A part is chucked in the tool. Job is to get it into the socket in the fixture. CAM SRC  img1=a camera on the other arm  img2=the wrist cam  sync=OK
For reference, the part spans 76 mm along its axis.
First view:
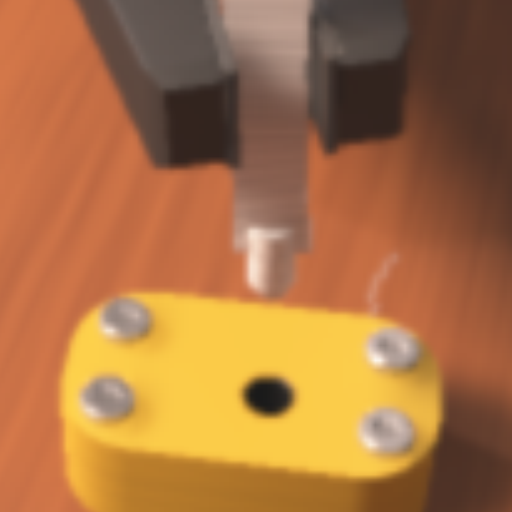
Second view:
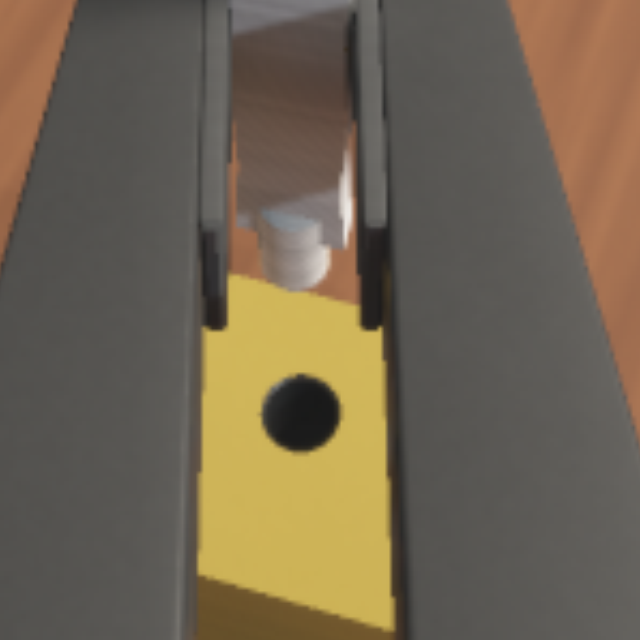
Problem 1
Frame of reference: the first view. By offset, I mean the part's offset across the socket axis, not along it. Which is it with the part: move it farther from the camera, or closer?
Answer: Move it farther from the camera, 1 mm.
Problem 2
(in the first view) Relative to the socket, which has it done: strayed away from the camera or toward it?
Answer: toward
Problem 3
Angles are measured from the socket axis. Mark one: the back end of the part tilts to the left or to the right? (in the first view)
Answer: left
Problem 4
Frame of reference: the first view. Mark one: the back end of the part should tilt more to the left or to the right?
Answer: right
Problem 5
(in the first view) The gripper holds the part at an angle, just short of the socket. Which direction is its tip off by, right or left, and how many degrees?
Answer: Right, 3.1 degrees
